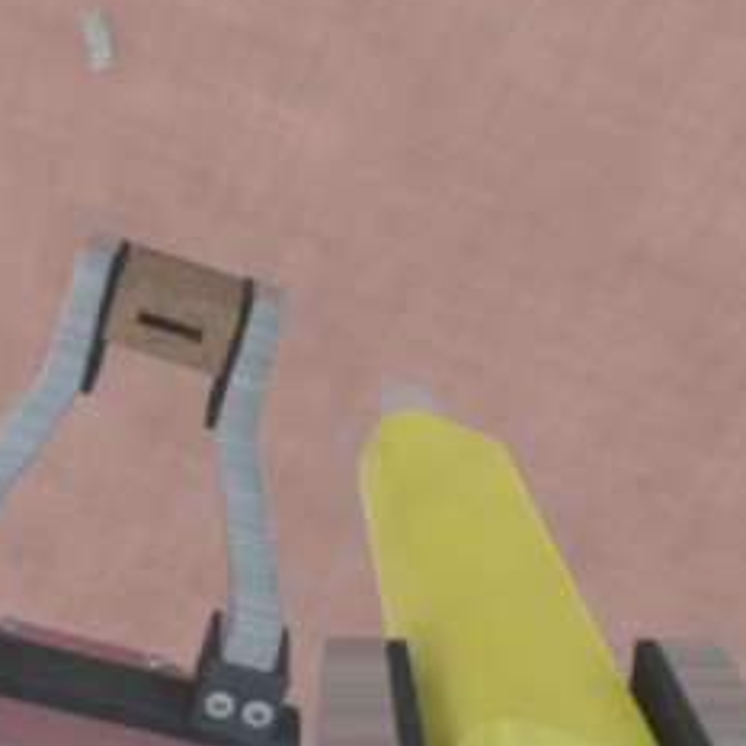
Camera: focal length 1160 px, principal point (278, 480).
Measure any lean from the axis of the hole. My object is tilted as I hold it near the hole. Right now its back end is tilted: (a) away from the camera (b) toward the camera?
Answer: b
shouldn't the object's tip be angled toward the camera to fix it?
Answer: yes
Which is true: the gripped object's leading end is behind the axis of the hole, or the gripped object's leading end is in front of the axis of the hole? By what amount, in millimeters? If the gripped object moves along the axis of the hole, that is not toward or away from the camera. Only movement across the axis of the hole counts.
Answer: 7.7 mm behind
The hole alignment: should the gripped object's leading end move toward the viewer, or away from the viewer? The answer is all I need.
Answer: toward
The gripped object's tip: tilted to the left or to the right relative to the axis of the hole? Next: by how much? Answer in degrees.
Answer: 0 deg
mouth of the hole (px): (170, 328)
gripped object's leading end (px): (403, 384)
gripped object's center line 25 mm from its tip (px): (422, 439)
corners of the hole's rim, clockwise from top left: (140, 311), (204, 332), (200, 344), (136, 323)
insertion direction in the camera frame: [-0.01, -0.42, 0.91]
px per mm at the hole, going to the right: 5.9
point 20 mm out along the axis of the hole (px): (160, 366)
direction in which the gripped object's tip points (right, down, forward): [-0.01, -0.39, 0.92]
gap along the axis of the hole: 11.4 mm
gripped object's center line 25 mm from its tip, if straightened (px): (421, 443)
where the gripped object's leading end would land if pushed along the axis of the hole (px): (396, 361)
